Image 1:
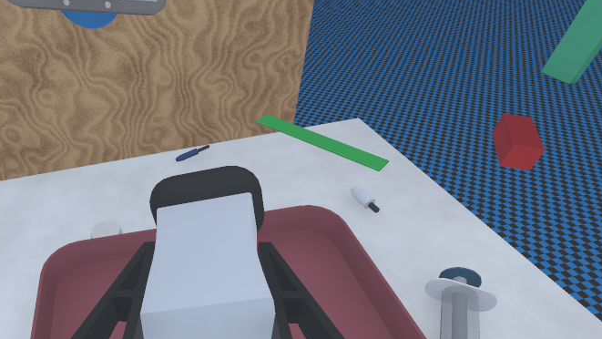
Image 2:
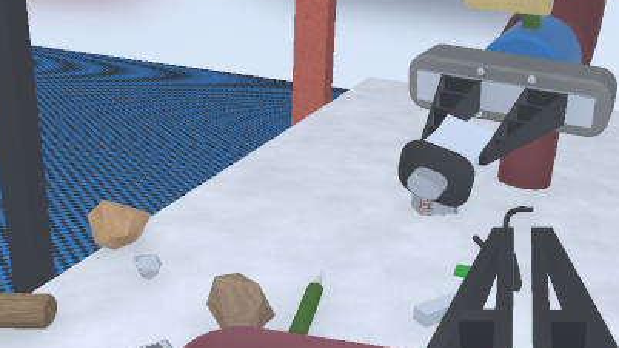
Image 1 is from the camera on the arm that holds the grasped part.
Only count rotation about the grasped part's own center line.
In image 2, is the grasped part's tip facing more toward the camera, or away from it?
toward
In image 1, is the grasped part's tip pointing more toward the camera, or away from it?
away
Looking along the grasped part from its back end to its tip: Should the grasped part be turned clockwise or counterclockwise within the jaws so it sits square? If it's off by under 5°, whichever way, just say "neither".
clockwise
